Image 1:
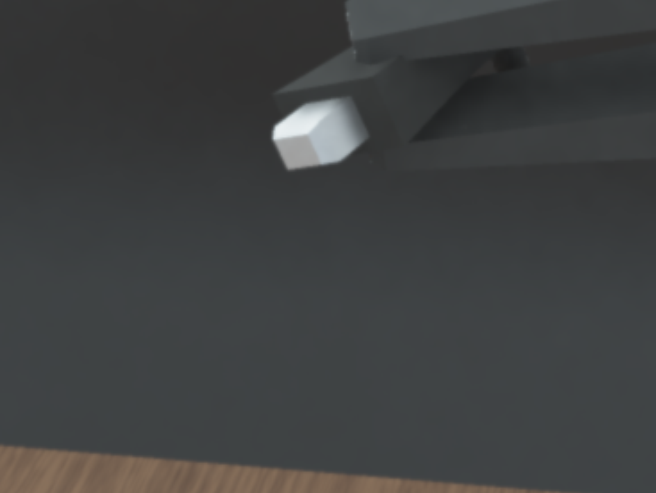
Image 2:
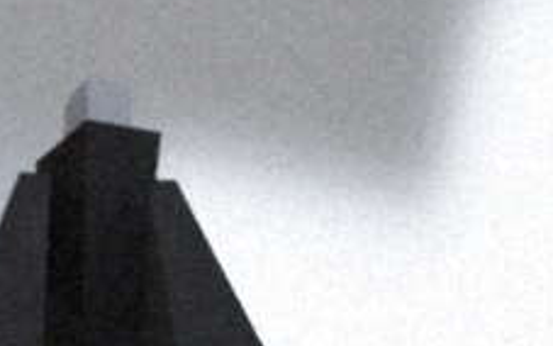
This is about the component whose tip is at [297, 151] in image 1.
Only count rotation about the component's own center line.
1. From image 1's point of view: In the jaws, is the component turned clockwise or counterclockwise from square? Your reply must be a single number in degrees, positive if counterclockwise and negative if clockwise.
19.6

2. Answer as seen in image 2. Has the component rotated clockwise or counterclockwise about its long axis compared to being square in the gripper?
clockwise

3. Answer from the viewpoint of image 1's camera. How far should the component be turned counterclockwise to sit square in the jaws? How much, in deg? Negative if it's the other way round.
-19.6
